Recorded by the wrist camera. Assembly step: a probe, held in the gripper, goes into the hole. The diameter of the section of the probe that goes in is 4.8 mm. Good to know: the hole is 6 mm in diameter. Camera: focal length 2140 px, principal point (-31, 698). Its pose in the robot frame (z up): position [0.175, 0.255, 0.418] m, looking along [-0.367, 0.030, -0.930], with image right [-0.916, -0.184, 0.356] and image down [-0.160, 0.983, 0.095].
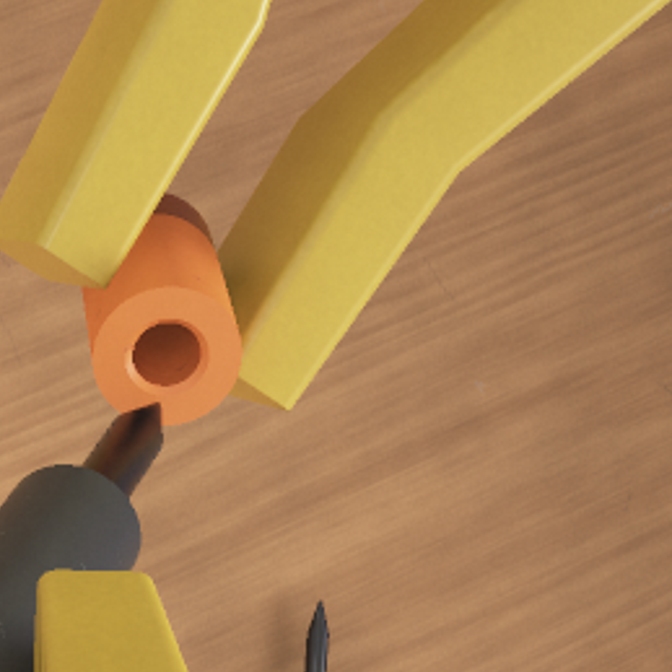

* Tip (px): (157, 405)
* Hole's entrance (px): (167, 357)
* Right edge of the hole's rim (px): (201, 350)
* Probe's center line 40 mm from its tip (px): (17, 610)
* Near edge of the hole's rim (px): (161, 326)
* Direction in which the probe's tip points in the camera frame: [0.33, -0.49, 0.81]
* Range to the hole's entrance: 19.0 cm
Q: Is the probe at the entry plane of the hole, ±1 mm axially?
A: Yes
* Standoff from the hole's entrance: 0 mm
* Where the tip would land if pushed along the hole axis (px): (157, 404)
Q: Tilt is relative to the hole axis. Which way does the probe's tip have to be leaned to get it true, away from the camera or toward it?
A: Toward
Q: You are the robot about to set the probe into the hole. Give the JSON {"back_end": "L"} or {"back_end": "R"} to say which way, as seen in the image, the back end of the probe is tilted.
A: {"back_end": "L"}
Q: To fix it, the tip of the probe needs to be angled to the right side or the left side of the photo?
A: It needs to be angled to the left side.
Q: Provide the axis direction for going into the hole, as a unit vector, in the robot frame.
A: [-0.21, -0.51, -0.84]
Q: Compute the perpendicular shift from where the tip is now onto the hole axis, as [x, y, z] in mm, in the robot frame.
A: [0.9, -3.9, 2.1]
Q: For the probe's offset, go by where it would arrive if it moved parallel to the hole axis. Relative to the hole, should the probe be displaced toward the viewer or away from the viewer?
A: Toward the viewer
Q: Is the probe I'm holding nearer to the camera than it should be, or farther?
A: It's farther than it should be.
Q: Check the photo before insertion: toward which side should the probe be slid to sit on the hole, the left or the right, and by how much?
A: The right, 2 mm
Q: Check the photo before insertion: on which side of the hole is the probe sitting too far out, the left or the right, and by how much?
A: The left, 2 mm
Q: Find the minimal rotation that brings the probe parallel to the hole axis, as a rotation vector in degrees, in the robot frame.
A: [5, -17, 9]
